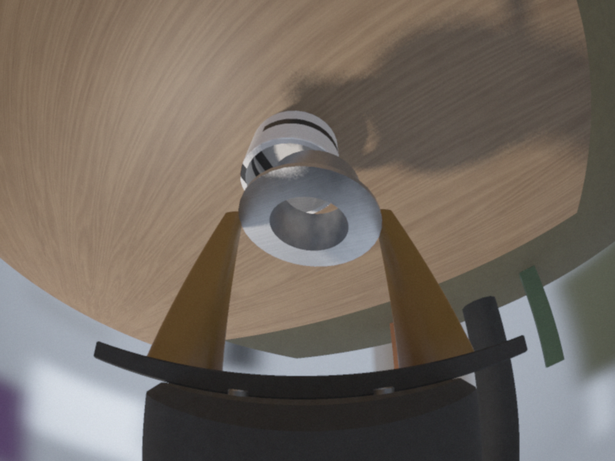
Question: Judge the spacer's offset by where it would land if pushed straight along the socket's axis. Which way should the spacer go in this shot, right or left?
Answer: It should go left.
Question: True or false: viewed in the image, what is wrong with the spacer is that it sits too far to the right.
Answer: True
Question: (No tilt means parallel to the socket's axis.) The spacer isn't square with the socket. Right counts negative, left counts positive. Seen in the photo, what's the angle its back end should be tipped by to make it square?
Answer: -5°
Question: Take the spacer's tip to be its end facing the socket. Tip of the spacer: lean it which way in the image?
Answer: Left
